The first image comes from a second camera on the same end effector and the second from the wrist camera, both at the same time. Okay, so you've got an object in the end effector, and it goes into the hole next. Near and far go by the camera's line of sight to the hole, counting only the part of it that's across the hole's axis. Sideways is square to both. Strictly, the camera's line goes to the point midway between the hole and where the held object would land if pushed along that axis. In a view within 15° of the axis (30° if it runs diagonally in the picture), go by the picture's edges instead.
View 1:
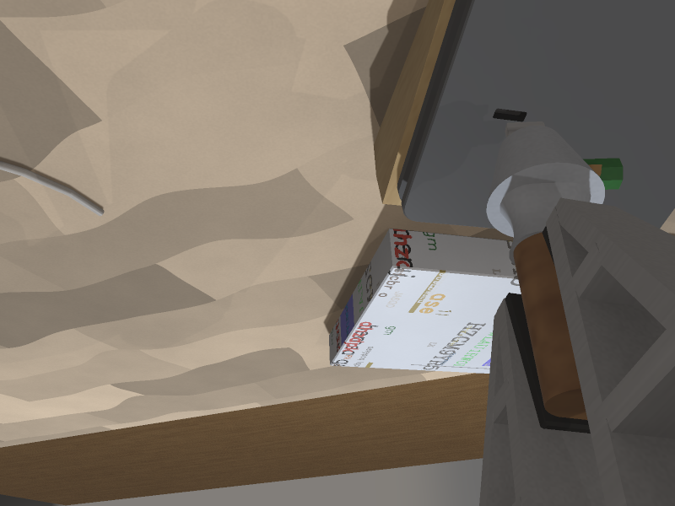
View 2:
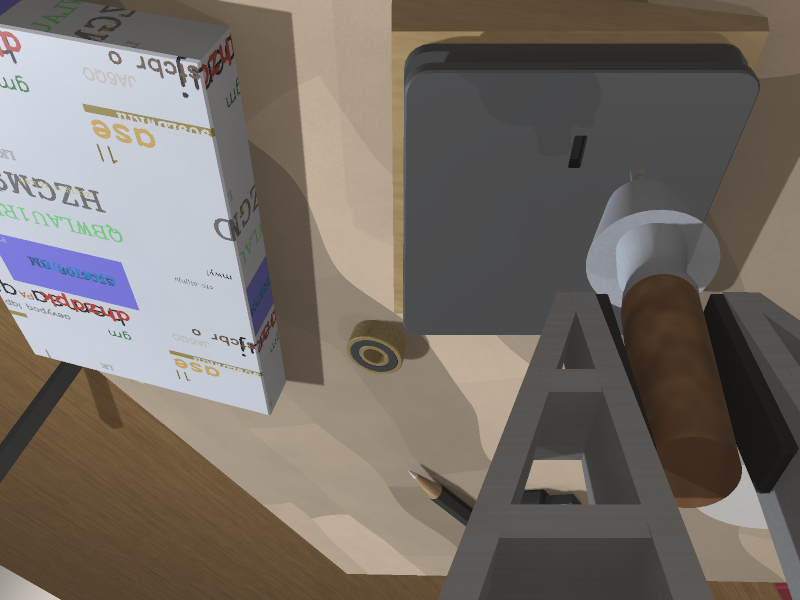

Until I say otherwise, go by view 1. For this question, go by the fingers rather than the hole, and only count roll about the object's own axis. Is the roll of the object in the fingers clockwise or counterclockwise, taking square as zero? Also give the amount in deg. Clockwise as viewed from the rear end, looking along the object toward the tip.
15 degrees counterclockwise
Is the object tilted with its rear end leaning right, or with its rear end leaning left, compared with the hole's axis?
left
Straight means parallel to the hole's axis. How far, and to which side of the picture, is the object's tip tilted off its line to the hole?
9° to the right
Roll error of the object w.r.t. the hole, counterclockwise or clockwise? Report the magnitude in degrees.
15 degrees counterclockwise
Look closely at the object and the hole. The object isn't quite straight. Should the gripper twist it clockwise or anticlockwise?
clockwise
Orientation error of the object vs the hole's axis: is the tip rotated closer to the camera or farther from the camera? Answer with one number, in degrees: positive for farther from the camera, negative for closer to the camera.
-2
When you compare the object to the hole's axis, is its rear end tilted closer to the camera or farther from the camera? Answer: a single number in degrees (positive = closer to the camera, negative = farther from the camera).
-2
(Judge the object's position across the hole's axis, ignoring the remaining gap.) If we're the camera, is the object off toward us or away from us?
toward us
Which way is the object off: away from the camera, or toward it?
toward
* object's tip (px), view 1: (524, 126)
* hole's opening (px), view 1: (509, 115)
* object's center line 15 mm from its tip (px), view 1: (537, 178)
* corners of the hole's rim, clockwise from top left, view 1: (496, 108), (527, 112), (523, 122), (492, 118)
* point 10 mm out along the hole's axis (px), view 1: (523, 139)
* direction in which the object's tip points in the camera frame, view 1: [0.03, -0.78, 0.63]
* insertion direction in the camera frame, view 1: [-0.09, -0.69, 0.72]
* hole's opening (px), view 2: (577, 152)
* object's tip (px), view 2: (637, 185)
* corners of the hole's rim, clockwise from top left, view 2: (574, 135), (588, 135), (580, 167), (567, 167)
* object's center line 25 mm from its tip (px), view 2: (654, 279)
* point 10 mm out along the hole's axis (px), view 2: (586, 184)
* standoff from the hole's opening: 16.5 mm
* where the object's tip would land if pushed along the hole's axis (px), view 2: (617, 130)
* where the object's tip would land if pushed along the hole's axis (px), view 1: (500, 85)
